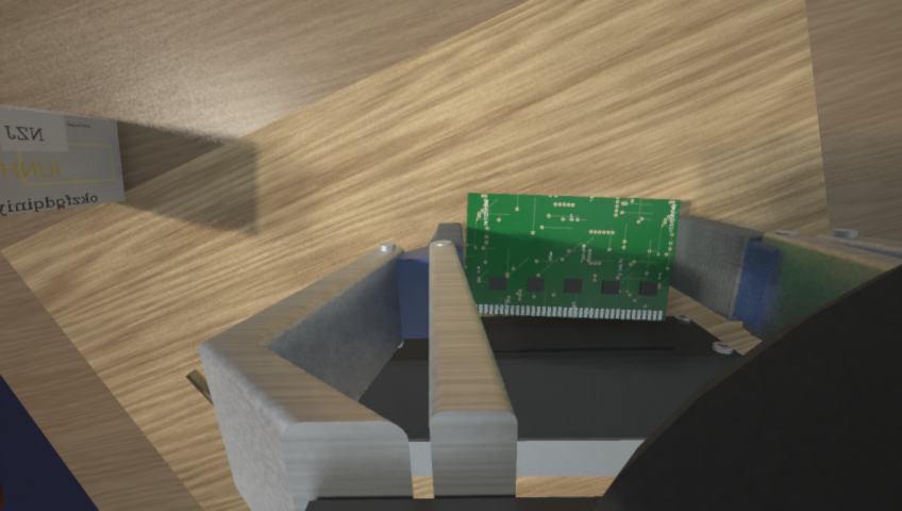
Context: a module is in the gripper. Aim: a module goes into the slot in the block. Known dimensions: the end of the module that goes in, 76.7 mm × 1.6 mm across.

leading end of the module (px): (562, 316)
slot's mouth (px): (563, 349)
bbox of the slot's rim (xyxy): [457, 346, 672, 353]
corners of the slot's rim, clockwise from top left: (457, 349), (669, 346), (672, 349), (457, 353)
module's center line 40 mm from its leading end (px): (572, 211)
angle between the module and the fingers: 97°
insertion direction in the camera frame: [0.03, 0.96, 0.27]
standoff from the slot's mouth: 7.1 mm
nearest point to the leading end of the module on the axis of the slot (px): (564, 331)
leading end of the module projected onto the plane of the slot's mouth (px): (561, 333)
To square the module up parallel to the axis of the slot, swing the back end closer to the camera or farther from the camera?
closer
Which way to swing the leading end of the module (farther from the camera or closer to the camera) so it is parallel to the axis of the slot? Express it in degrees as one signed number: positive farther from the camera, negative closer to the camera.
8
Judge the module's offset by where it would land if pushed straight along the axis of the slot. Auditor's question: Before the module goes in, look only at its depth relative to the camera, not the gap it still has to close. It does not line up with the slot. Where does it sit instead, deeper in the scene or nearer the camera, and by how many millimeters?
Deeper in the scene, 11.8 mm
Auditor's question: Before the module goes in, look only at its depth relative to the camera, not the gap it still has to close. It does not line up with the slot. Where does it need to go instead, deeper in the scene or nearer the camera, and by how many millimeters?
Nearer the camera, 11.8 mm
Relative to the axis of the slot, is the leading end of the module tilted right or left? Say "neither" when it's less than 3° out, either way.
neither
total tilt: 8°
